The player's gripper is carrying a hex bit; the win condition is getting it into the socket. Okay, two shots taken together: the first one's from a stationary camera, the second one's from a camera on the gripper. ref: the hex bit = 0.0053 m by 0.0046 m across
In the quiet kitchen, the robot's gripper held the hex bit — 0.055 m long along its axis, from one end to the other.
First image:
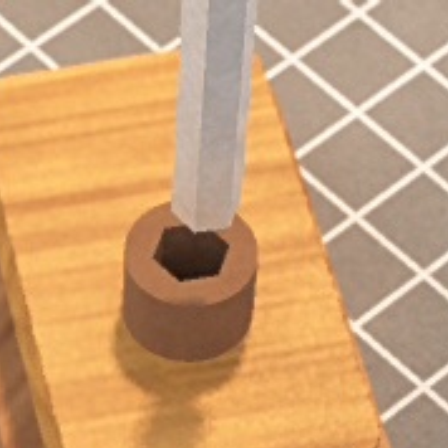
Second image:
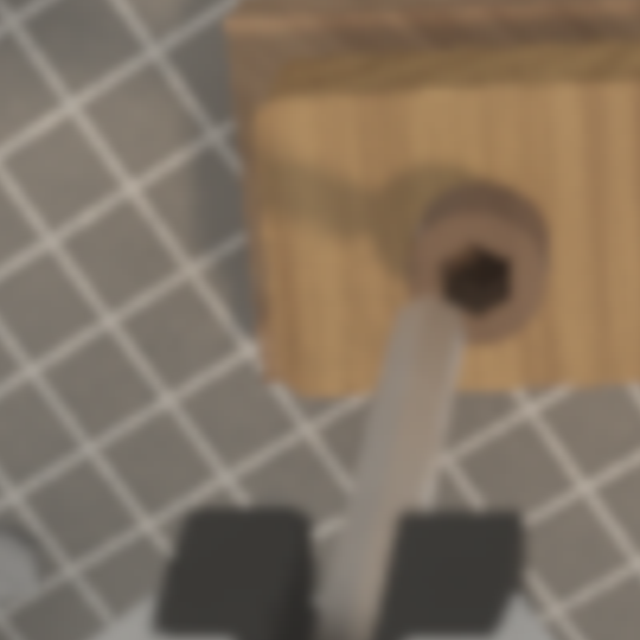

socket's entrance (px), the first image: [191, 251]
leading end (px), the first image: [205, 208]
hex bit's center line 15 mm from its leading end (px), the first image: [214, 75]
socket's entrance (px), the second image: [475, 280]
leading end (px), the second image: [430, 326]
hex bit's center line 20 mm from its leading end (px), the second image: [404, 440]
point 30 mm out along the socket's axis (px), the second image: [442, 446]
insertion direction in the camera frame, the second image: [0.00, -0.39, 0.92]
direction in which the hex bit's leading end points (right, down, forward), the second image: [0.00, -0.39, 0.92]
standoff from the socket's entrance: 9 mm
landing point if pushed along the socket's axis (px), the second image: [440, 283]
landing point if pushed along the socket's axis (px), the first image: [200, 278]
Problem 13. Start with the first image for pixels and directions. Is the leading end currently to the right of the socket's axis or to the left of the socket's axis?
right
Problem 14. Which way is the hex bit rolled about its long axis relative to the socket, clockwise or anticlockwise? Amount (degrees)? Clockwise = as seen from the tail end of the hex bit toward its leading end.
3 degrees clockwise
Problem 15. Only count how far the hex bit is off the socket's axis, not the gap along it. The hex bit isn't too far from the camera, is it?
No, it isn't.
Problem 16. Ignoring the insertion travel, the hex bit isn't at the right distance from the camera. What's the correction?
Move it farther from the camera.
